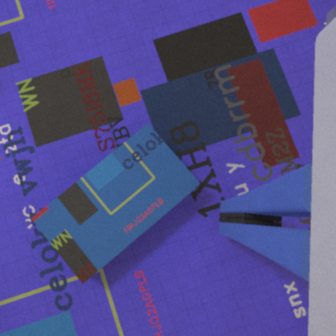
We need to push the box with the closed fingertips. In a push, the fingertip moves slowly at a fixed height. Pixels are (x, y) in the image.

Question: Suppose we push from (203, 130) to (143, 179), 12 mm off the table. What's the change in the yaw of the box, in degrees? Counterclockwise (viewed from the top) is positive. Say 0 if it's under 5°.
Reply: 0
